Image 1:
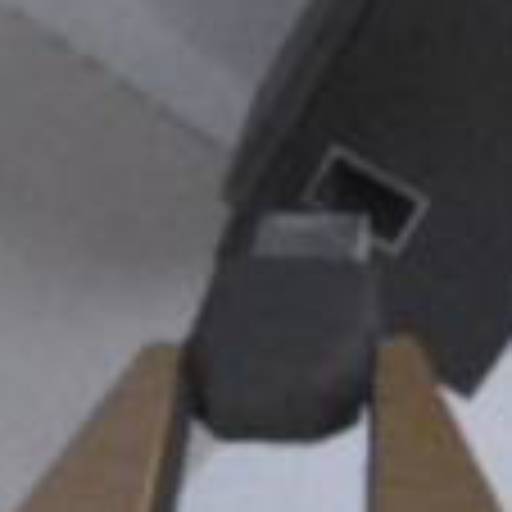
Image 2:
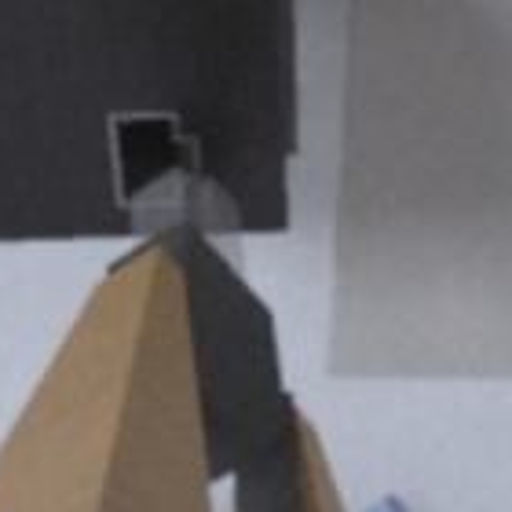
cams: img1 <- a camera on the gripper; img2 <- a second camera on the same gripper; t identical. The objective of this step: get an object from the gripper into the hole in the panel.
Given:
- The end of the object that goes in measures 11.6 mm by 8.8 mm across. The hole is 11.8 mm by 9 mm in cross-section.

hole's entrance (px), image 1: [365, 200]
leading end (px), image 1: [317, 239]
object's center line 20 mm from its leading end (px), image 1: [291, 324]
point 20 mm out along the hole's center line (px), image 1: [353, 270]
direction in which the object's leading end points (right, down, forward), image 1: [0.08, -0.52, 0.85]
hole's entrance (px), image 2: [147, 160]
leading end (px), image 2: [185, 213]
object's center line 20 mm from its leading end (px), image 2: [193, 322]
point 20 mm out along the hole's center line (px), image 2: [136, 260]
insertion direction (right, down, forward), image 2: [-0.08, -0.56, 0.82]
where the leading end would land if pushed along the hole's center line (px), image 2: [187, 182]
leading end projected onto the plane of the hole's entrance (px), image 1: [321, 217]

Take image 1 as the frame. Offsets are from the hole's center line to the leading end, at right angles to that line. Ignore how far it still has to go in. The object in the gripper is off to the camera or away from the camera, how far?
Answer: Away from the camera, 3.2 mm.

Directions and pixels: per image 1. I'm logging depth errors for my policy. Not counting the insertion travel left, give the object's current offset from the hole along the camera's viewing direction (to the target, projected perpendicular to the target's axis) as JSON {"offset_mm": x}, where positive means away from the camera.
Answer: {"offset_mm": 3.2}

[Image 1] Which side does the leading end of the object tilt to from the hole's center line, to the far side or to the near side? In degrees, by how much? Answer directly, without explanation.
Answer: 4° to the near side

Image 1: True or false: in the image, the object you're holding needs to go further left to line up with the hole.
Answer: False

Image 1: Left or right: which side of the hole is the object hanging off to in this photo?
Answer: left

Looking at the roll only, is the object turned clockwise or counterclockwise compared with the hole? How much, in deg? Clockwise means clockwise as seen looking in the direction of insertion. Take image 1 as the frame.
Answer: 32° counterclockwise

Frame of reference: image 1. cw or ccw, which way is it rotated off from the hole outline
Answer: ccw

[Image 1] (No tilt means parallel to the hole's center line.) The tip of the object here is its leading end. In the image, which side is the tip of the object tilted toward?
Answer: Right

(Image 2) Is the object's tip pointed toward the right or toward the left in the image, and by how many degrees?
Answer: Toward the left, 4°

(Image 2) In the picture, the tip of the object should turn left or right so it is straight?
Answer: right
